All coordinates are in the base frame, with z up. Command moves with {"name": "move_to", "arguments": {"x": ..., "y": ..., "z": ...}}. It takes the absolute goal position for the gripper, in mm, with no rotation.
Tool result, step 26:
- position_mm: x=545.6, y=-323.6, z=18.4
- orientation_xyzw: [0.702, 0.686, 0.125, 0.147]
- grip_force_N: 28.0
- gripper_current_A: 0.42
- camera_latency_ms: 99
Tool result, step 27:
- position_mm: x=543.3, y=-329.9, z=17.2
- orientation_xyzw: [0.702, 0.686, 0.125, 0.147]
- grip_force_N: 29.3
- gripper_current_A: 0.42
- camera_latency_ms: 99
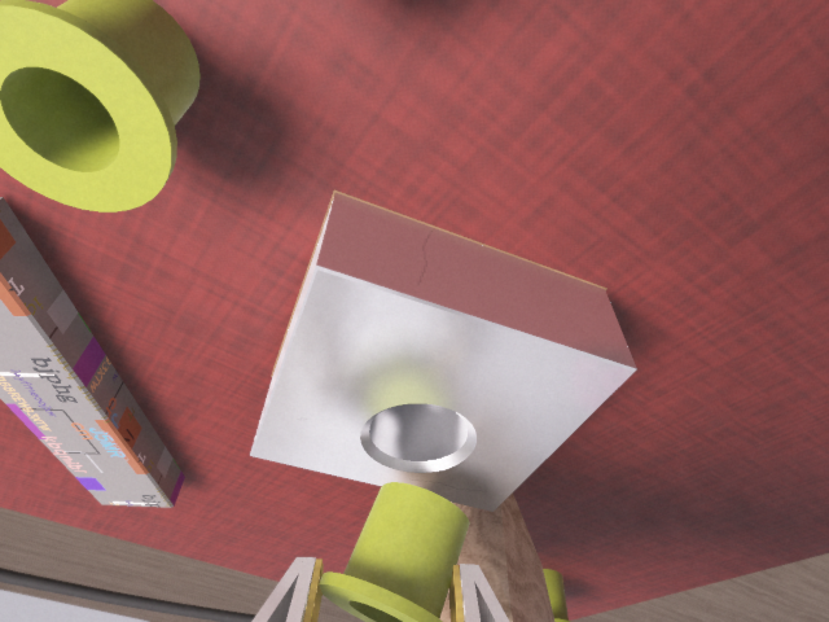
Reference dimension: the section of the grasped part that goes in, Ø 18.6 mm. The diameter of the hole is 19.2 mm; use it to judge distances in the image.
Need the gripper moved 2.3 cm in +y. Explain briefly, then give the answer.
Now at x=543.3, y=-329.9, z=17.2
Move by x=0.0, y=23.0, z=0.0
x: 543.3 + 0.0 = 543.3
y: -329.9 + 23.0 = -306.9
z: 17.2 + 0.0 = 17.2
Answer: {"name": "move_to", "arguments": {"x": 543.3, "y": -306.9, "z": 17.2}}
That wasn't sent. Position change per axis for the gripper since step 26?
x=-2.3, y=-6.3, z=-1.2
